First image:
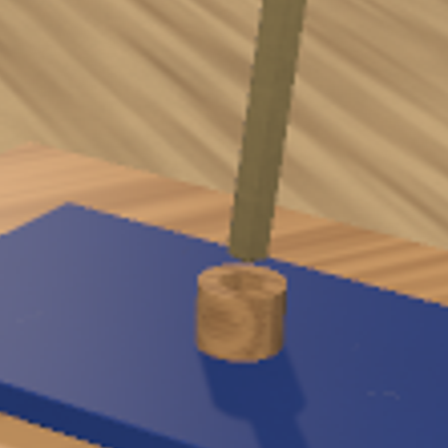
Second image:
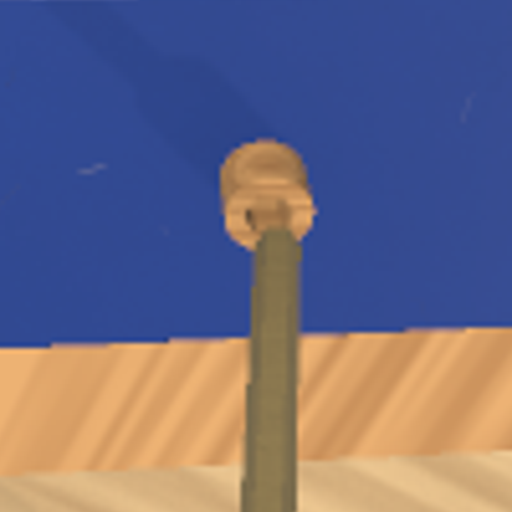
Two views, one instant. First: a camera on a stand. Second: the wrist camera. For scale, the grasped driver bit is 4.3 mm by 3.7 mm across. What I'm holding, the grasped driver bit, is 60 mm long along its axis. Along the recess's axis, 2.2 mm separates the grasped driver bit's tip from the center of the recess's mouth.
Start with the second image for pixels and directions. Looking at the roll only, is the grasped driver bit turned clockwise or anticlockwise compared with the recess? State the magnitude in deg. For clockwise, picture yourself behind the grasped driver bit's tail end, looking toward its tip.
Can't tell exactly from this view: probably between 22° clockwise and 10° anticlockwise. A closer look or another angle would help.

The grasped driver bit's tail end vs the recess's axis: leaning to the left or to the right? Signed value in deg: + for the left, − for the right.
7

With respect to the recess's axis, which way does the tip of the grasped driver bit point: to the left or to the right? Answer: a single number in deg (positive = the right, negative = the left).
7

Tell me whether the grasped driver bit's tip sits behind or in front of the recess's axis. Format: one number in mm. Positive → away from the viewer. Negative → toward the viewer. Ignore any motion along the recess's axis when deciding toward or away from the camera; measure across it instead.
1.7

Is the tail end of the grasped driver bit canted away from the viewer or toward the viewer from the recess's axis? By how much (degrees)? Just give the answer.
toward, 4°

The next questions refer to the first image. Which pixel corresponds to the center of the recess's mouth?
(242, 281)

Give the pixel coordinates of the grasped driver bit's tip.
(247, 253)

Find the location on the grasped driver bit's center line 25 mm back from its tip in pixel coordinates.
(283, 4)

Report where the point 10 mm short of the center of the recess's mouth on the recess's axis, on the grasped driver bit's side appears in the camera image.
(247, 180)

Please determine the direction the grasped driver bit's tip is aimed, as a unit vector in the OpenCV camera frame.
[-0.13, 0.86, 0.49]

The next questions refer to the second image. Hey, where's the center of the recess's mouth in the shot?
(269, 215)

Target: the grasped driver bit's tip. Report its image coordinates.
(277, 243)

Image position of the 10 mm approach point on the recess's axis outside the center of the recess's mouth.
(281, 280)

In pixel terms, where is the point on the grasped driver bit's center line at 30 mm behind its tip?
(270, 446)

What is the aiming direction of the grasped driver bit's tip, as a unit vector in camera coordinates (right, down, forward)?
[0.03, -0.61, 0.79]

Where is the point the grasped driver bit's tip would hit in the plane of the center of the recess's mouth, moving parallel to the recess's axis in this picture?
(275, 229)

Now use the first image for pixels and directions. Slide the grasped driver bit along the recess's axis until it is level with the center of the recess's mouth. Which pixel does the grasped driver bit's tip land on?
(246, 274)

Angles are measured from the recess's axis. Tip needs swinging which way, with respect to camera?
Toward the camera.

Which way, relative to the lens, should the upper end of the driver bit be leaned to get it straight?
Away from the lens
